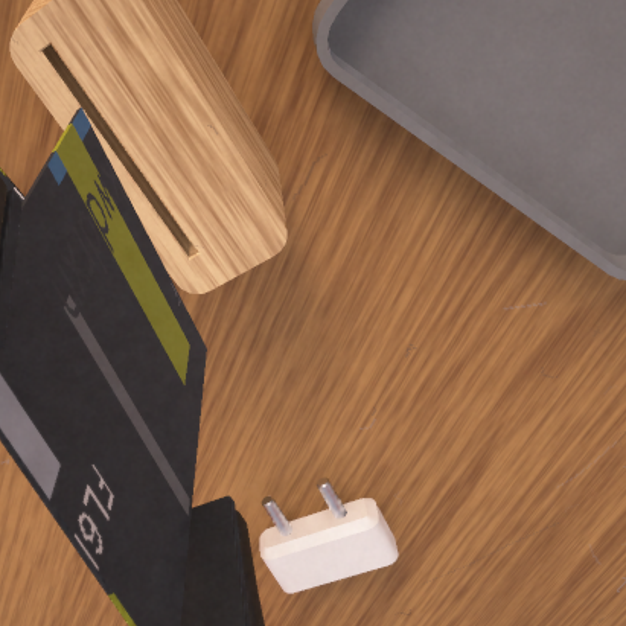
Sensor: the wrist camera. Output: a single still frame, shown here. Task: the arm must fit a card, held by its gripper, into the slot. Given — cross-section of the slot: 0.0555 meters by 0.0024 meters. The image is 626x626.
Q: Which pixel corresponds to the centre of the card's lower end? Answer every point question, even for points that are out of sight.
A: (146, 236)

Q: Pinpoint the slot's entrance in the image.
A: (124, 159)

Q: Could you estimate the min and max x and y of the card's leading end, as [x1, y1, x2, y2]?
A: [81, 113, 204, 344]

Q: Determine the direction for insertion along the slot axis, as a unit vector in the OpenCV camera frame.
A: [0.08, -0.62, 0.78]

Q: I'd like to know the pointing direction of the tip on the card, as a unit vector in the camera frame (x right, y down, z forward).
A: [0.13, -0.57, 0.81]

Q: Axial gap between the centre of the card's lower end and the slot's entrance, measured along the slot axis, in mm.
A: 29 mm

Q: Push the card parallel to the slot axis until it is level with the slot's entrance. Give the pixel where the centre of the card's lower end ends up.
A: (154, 175)

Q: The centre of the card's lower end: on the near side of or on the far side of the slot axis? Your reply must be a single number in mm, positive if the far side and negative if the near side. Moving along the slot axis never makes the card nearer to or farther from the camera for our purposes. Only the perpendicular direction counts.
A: +3

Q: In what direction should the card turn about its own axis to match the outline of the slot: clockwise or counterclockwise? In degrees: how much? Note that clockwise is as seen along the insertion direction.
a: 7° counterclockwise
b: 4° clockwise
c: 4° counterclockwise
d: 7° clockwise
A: a

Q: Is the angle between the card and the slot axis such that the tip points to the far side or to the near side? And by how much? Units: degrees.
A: far side, 4°

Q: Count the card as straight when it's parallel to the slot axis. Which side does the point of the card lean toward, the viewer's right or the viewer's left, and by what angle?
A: The viewer's right, 3°

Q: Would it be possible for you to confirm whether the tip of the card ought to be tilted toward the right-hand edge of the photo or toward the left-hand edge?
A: It ought to be tilted toward the left-hand edge.
